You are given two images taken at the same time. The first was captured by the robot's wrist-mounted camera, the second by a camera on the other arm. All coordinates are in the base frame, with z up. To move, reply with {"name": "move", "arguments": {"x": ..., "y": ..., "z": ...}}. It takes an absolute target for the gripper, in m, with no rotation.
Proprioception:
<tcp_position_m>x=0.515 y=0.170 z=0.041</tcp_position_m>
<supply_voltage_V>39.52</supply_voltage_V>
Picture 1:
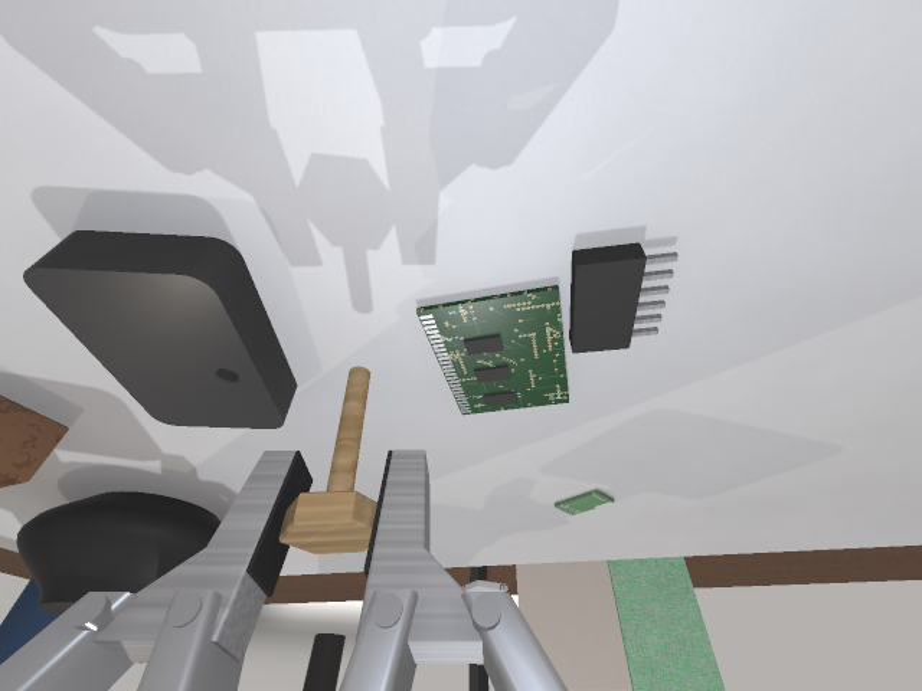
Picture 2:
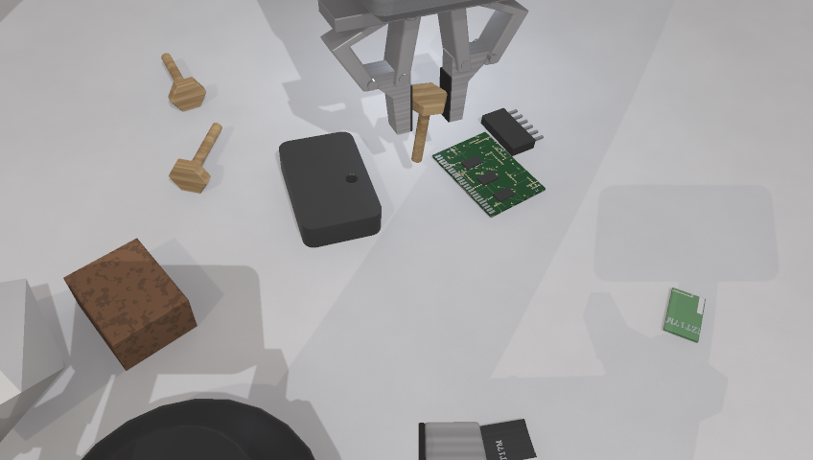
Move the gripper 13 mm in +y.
{"name": "move", "arguments": {"x": 0.515, "y": 0.183, "z": 0.041}}
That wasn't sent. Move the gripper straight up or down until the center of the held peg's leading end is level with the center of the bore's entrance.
{"name": "move", "arguments": {"x": 0.515, "y": 0.170, "z": 0.041}}
